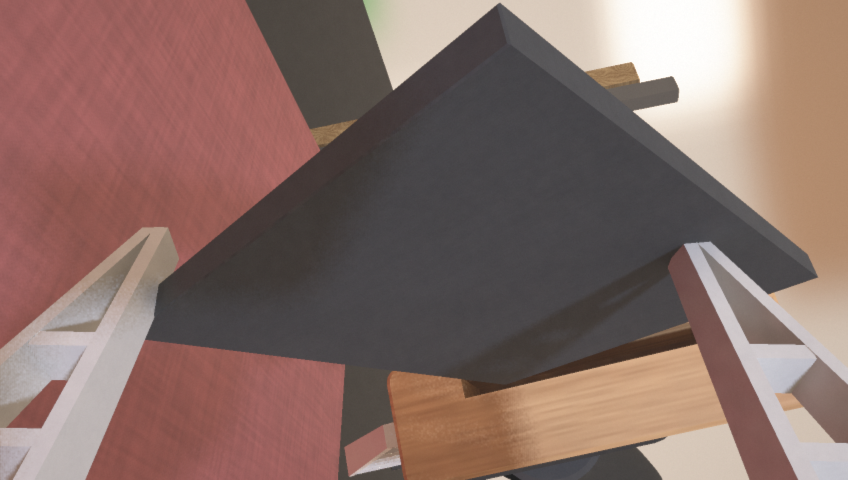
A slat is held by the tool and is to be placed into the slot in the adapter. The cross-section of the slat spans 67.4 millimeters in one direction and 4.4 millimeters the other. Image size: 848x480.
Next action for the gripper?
Swing the slat's tail end 31.6 deg to the right, pivoting on its leading end. Shift the slat 5.5 mm to the left and 1.8 mm toward the bottom of the picture. Then guide it straight in.
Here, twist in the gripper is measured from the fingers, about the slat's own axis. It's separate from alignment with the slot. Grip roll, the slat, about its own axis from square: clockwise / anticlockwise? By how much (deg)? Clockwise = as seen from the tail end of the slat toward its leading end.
12.4 deg anticlockwise
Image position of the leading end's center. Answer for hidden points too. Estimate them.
[633, 329]
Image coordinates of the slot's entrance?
[601, 354]
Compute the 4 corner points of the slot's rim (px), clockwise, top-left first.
[460, 377], [745, 308], [754, 330], [465, 398]
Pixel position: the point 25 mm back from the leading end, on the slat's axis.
[567, 310]
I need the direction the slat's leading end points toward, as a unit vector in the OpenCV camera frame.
[0.70, 0.23, 0.68]
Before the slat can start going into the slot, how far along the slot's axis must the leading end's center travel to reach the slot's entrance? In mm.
Hard to tell from nearly end-on: probably 19 to 35 mm. A side view would help.
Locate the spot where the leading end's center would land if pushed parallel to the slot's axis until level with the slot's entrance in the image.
[624, 346]
